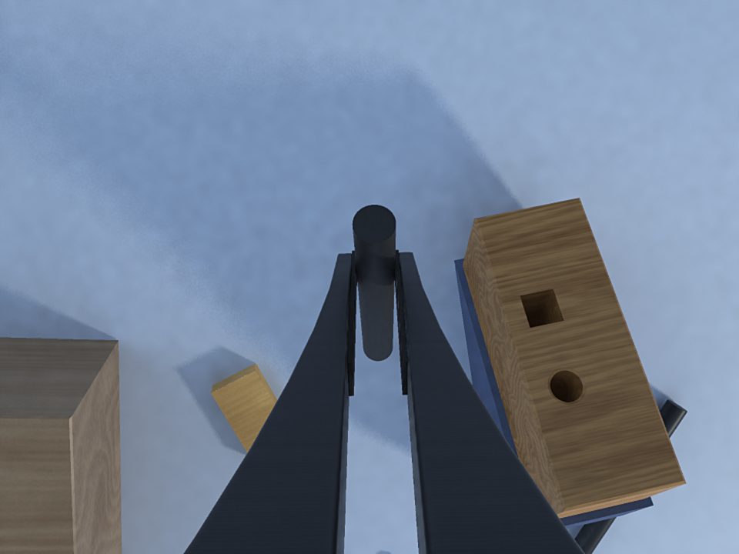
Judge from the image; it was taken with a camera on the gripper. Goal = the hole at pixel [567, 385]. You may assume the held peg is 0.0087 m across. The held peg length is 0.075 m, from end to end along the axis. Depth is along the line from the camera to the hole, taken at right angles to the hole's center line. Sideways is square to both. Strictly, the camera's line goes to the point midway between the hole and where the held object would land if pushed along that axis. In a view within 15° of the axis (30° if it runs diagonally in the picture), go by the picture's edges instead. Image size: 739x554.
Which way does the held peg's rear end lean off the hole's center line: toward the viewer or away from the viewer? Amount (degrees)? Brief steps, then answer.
Leading end at [378, 346]
50 mm back along its center line: [375, 275]
If it were straight, that would be at [376, 279]
The difference has a component of 3.3 px away from the viewer
At about 4.1 px/mm, that's 3.3 / 4.1 = 0.8 mm
Its rear end leans asin(0.8 / 50) = 1° that way, so its leading end points toward the viewer
Final answer: Away, 1 deg

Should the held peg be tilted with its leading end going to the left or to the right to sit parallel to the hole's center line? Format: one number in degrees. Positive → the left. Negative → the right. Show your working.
Leading end at [378, 346]
50 mm back along its center line: [375, 275]
If it were straight, that would be at [376, 279]
The difference has a component of 2.7 px to the left
At about 4.33 px/mm, that's 2.7 / 4.33 = 0.6 mm
Its rear end leans asin(0.6 / 50) = 1° that way, so its leading end points to the right
Final answer: +1

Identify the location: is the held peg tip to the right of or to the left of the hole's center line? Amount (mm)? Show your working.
Leading end at [378, 346], hole at [567, 385]
Gap along the axis ≈ 6.4 mm
Pushed straight in, it lands at [378, 353]
Its miss has a component of 187.4 px to the left
Scale that way ≈ 3.45 px/mm
Offset = 187.4 / 3.45 = 54.3 mm
Final answer: Left, 54.3 mm
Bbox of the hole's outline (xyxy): [550, 369, 583, 401]
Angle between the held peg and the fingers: 53 deg
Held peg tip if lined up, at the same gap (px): [572, 379]
